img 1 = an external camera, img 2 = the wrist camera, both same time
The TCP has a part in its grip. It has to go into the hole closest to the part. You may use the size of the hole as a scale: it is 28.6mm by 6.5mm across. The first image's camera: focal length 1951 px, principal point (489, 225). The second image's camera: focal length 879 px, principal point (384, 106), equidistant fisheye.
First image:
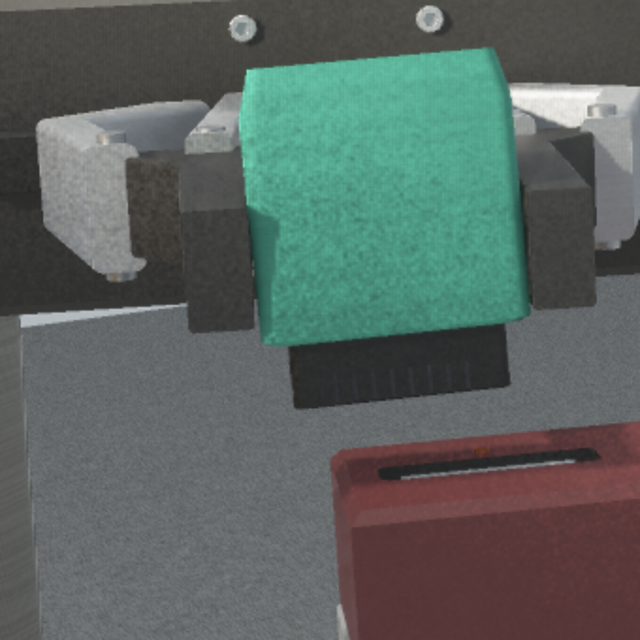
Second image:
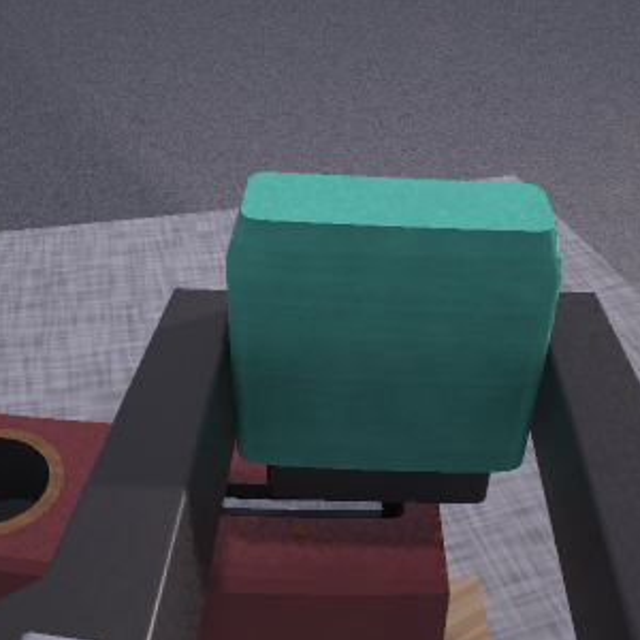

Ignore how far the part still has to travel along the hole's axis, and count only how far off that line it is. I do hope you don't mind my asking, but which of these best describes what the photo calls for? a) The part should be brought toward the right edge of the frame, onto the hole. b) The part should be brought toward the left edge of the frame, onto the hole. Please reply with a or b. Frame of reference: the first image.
a
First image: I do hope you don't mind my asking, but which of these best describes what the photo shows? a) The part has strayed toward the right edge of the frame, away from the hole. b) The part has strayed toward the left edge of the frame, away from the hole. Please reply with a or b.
b
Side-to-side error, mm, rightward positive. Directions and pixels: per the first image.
-10.7 mm
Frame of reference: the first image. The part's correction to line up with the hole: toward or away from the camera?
Toward
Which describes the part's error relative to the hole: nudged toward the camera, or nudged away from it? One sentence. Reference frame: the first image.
It's nudged away from the camera.
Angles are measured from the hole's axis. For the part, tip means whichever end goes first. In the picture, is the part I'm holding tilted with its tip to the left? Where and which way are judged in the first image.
No
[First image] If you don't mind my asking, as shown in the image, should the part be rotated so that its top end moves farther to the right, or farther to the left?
Its top end should move 2° farther to the right.
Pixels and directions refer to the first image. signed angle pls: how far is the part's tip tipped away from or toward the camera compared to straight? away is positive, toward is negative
-4°
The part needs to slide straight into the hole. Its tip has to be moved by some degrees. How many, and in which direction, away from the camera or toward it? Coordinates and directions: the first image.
4 degrees, away from the camera.
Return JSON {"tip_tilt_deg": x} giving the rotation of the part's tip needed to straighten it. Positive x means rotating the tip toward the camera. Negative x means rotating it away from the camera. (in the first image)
{"tip_tilt_deg": -4}
